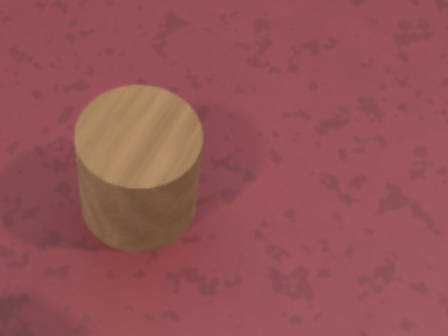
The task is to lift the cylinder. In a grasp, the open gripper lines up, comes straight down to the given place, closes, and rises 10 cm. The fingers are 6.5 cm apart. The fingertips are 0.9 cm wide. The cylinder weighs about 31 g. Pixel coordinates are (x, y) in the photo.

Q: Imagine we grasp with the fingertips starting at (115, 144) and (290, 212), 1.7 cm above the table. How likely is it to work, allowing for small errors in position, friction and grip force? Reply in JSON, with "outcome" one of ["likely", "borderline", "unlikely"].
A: {"outcome": "unlikely"}
